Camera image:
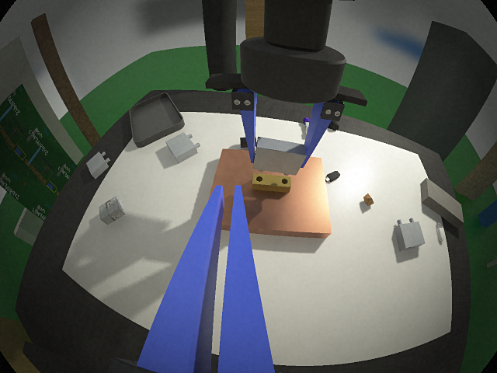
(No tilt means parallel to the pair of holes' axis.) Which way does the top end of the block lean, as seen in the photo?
Right

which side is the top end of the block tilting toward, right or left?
right

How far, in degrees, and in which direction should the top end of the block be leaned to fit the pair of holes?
6° to the left

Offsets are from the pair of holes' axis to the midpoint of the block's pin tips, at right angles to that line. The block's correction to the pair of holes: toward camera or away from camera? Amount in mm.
Toward camera, 4.1 mm.

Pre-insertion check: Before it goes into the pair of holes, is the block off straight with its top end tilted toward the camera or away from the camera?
Its top end is tilted 5° toward the camera.

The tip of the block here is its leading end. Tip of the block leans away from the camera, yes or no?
Yes

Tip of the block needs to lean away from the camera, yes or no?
No
